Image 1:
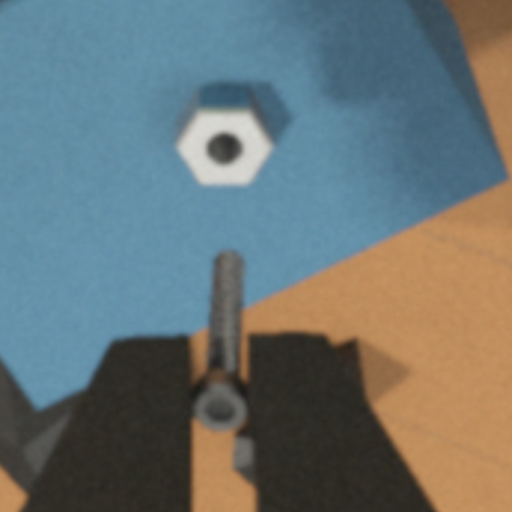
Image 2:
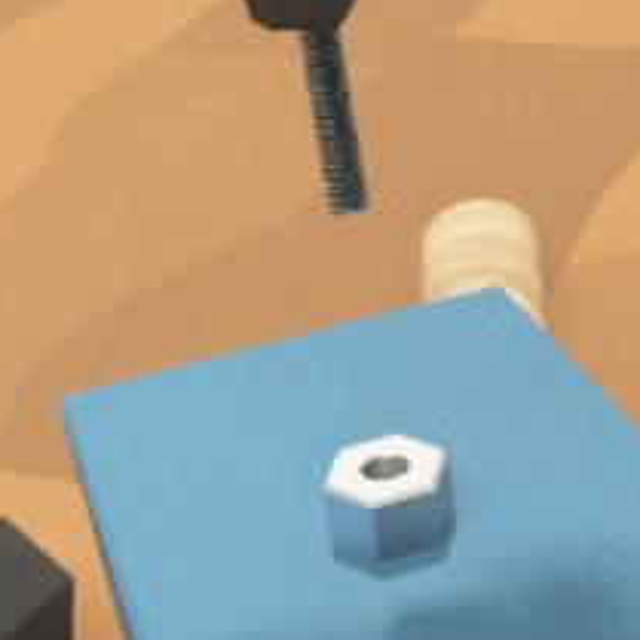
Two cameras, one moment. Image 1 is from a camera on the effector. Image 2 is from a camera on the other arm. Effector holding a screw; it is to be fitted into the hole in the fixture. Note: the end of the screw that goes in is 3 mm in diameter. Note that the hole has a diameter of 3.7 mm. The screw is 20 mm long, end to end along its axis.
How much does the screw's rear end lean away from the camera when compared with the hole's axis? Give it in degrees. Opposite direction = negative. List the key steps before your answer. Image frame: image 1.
If it were straight, the screw would be seen about 33° from end-on
It's seen about 35° from end-on
Its rear end leans 35 - 33 = 2° away from the camera, so its tip points towards the camera
Answer: 2
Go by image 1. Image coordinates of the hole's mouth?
(224, 149)
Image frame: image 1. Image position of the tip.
(229, 262)
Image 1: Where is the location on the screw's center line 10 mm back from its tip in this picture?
(224, 332)
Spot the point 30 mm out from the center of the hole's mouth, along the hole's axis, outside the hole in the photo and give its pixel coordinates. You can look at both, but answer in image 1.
(233, 325)
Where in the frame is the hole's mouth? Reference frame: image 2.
(385, 466)
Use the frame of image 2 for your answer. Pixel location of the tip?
(349, 209)
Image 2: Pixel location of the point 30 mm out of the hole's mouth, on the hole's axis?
(325, 81)
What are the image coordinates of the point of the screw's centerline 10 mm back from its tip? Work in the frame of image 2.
(324, 65)
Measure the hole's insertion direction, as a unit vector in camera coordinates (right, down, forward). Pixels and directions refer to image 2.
[0.10, 0.84, 0.53]
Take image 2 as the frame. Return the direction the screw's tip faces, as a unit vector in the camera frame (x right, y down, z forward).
[0.12, 0.87, 0.48]
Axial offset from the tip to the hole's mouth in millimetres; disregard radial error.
20.9 mm
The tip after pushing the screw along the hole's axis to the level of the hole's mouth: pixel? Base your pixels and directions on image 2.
(388, 466)
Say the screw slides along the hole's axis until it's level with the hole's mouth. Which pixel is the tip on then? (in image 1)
(223, 146)
